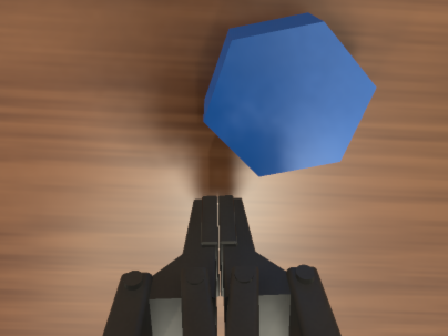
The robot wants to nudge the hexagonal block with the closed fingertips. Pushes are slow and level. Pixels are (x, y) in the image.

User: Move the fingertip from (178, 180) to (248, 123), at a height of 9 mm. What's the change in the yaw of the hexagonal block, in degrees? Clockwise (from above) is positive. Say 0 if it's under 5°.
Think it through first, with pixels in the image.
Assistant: In the image, it goes mostly right.
The center of mass is at (283, 94).
The push's line passes through the center of mass.
Pushing right, through the center of mass, slides it with almost no turn.
Answer: 0
